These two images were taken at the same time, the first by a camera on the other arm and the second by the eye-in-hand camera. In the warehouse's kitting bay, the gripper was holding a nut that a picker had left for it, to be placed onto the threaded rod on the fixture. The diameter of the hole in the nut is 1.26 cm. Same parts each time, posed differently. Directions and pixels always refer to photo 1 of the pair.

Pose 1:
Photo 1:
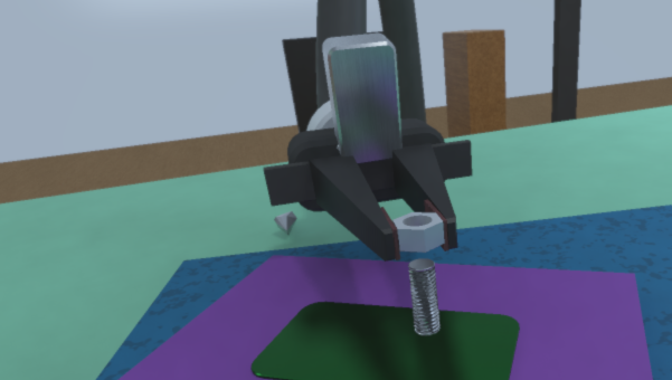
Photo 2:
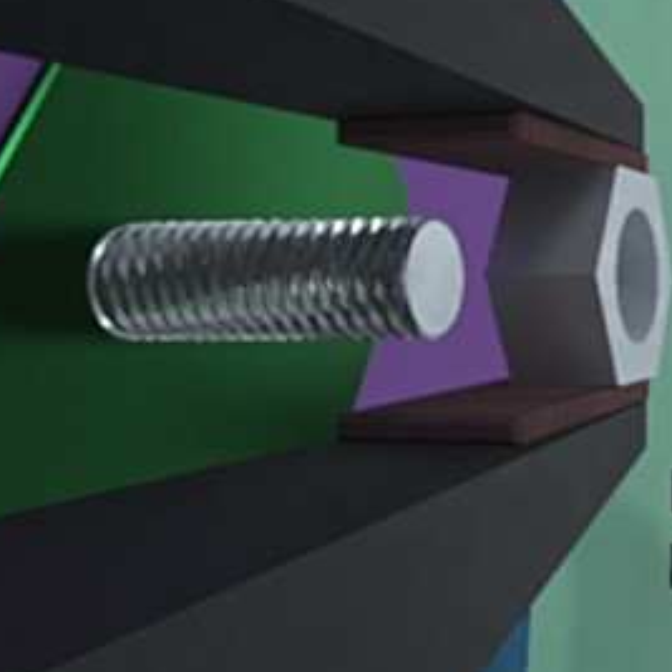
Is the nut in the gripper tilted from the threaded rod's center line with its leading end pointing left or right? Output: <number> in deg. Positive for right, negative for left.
0
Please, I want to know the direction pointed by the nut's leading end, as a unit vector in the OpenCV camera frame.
[0.07, 0.90, 0.43]
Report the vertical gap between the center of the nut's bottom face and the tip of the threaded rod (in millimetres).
10.0

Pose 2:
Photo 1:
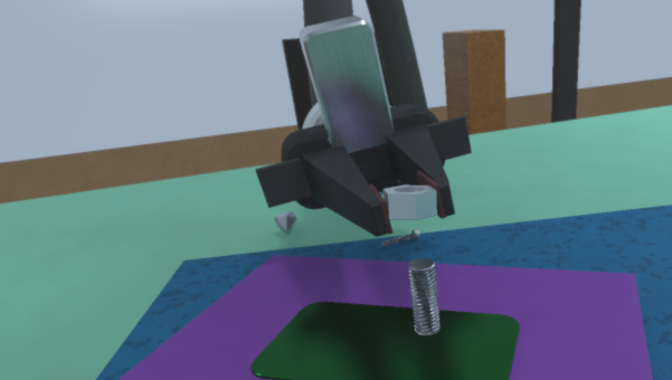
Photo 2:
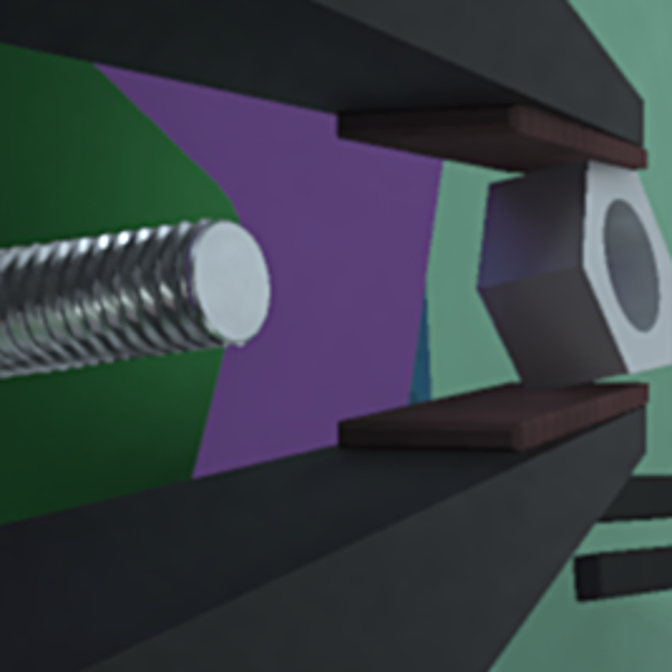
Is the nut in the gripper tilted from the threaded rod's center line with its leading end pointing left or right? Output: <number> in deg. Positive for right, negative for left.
-3
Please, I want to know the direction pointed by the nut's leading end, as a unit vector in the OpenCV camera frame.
[0.03, 0.95, 0.31]
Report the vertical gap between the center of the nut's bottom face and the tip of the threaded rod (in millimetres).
25.9

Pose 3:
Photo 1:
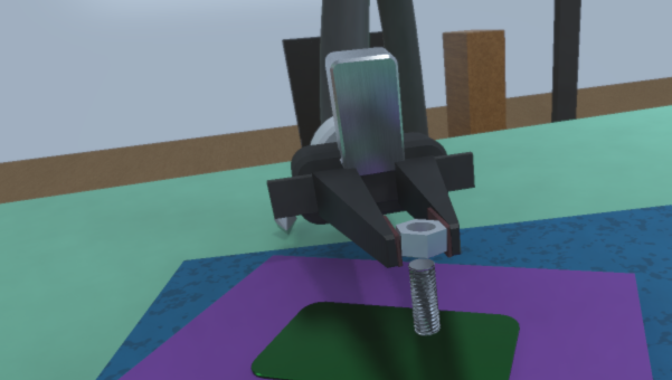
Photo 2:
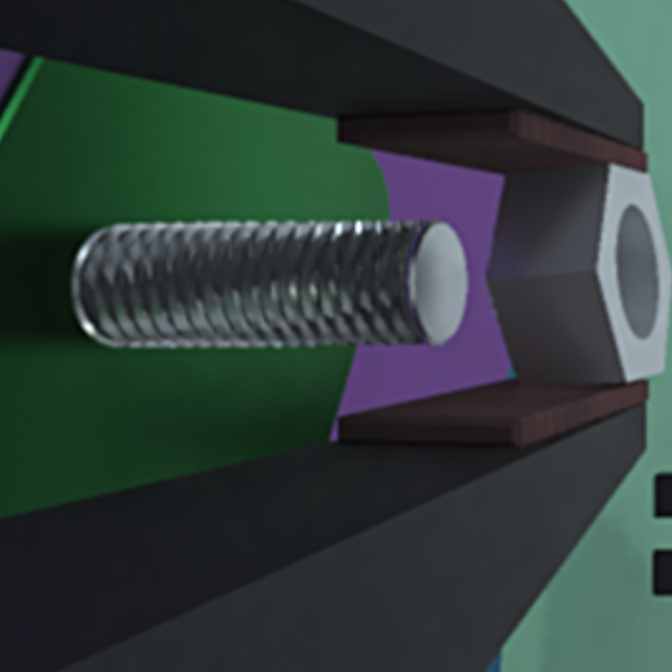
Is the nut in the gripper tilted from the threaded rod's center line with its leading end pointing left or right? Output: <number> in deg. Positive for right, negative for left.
-4
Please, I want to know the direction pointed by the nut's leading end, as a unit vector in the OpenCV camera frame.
[0.01, 0.93, 0.38]
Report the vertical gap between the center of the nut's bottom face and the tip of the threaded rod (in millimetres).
8.0

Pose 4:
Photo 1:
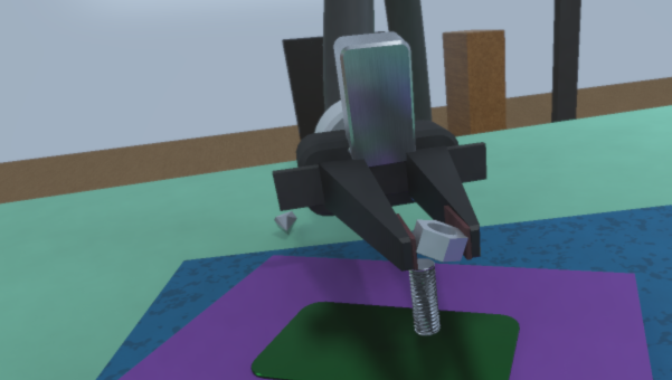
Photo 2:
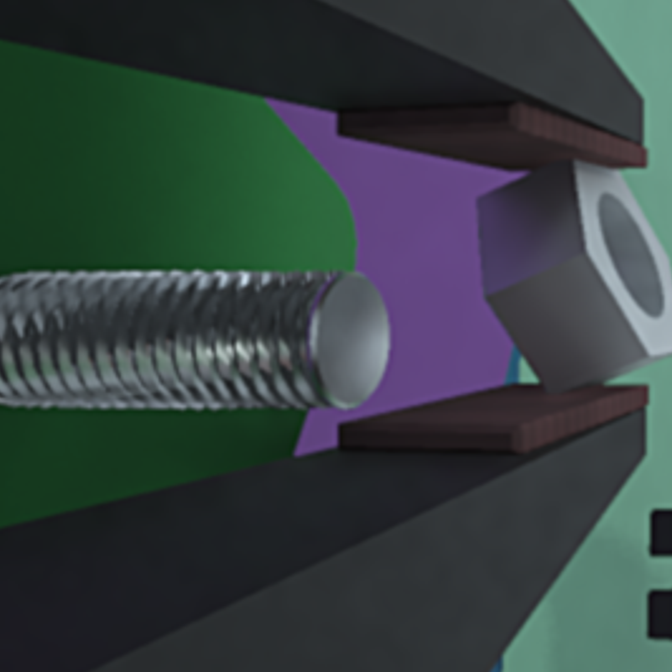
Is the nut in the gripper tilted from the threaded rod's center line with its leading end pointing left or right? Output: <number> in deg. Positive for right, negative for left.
-21
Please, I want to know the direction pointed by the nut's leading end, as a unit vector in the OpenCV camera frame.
[-0.29, 0.91, 0.31]
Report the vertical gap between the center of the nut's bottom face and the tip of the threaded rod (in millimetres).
10.6
